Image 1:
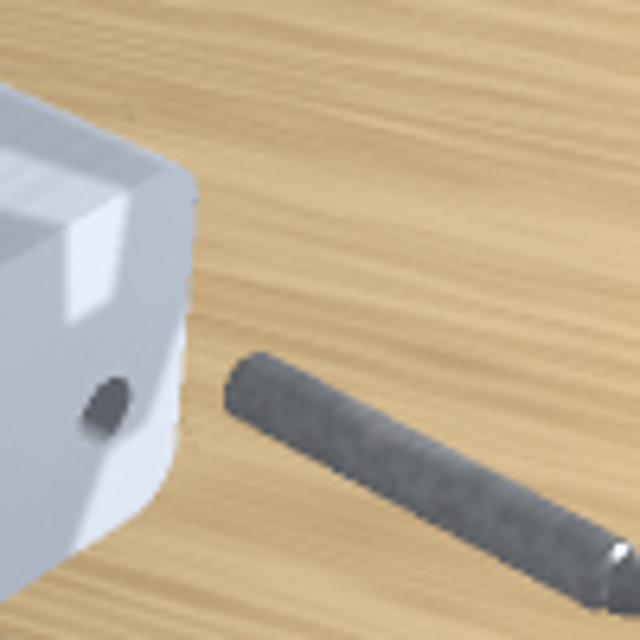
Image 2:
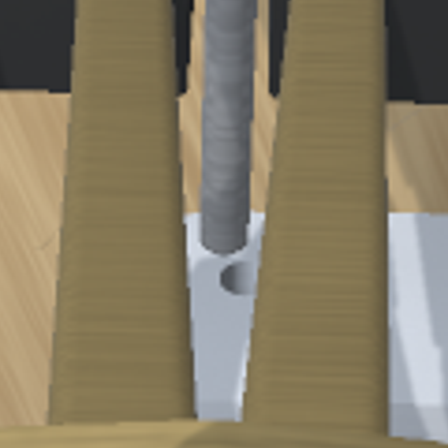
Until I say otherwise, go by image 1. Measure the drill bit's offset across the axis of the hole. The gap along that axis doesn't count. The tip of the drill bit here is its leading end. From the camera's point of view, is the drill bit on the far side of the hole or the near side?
The near side
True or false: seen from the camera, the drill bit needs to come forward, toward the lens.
False
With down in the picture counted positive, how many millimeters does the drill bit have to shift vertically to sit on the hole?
8 mm
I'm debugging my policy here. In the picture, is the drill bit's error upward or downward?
Upward
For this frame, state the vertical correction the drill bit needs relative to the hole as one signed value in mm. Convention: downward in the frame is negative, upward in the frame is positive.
-8 mm
